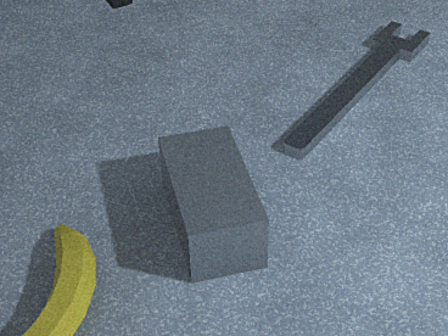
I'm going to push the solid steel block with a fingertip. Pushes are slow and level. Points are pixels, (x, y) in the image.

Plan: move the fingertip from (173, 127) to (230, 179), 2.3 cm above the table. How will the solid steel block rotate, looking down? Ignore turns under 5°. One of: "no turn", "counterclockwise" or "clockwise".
clockwise
